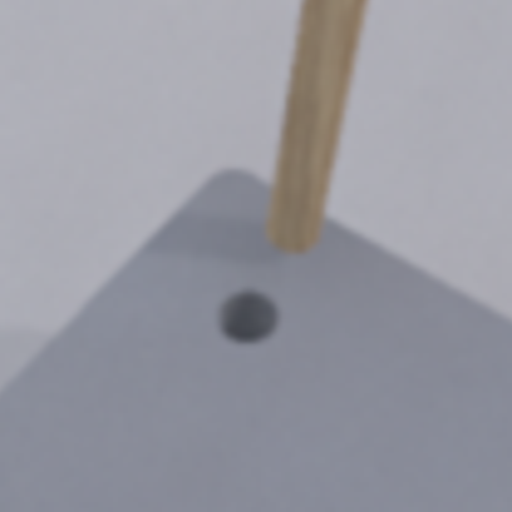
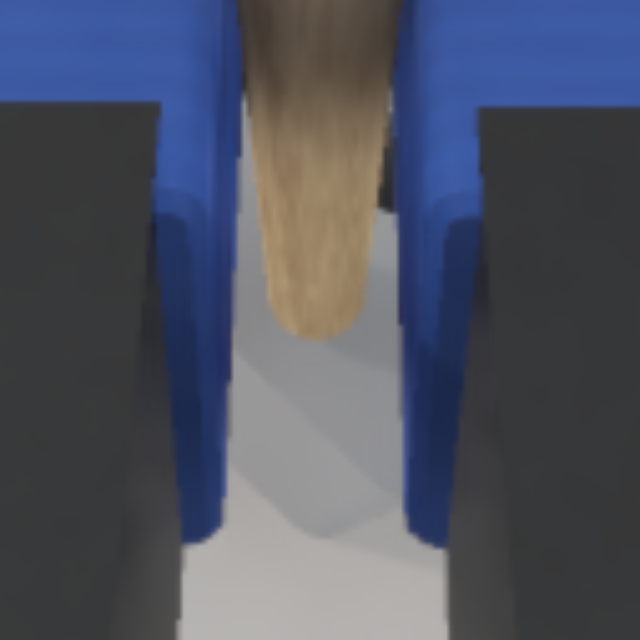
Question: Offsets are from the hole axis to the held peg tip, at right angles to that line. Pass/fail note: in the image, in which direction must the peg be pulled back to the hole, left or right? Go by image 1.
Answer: Left
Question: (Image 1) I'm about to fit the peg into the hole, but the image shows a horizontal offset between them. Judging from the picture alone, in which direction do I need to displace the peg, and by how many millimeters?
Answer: Left, 6 mm.
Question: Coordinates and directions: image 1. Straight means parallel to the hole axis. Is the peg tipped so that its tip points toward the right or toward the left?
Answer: Its tip points toward the left.
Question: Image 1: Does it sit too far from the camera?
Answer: Yes.
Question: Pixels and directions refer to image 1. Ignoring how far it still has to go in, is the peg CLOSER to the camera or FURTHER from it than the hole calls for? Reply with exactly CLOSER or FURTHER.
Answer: FURTHER
